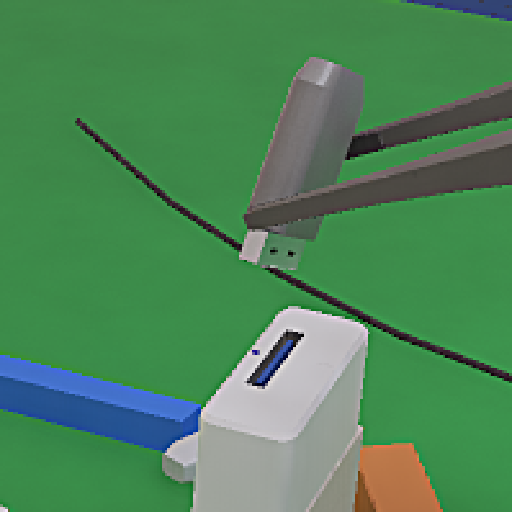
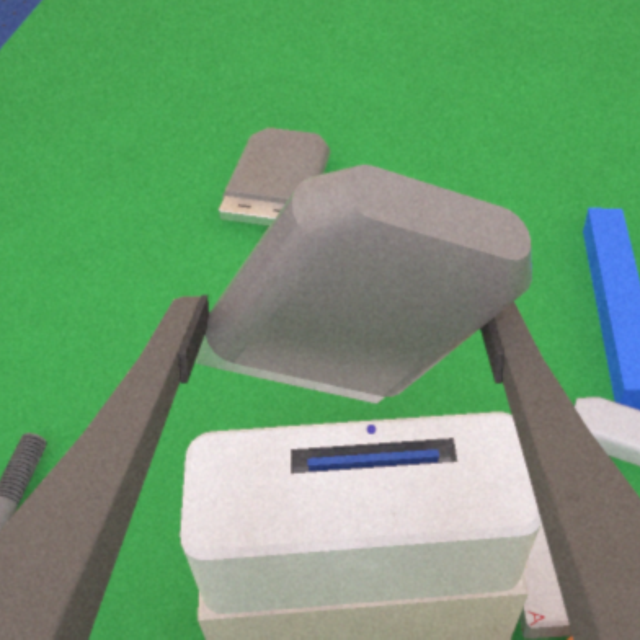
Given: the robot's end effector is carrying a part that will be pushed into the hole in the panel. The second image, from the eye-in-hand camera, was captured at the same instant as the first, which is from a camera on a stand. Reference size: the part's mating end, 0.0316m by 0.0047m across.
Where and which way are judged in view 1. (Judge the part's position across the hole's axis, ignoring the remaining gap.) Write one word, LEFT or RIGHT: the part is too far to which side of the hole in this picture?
LEFT
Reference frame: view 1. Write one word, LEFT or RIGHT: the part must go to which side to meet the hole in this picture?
RIGHT
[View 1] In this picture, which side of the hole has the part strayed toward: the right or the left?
It has strayed toward the left.
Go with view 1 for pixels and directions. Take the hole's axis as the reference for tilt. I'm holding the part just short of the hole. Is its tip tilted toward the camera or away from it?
Toward the camera.
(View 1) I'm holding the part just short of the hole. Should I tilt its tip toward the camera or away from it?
Away from the camera.
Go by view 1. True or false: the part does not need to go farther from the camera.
False
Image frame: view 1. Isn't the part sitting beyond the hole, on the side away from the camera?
No
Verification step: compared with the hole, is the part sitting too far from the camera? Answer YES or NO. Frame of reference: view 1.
NO
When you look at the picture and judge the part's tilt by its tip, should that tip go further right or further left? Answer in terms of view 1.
The tip should go further right.
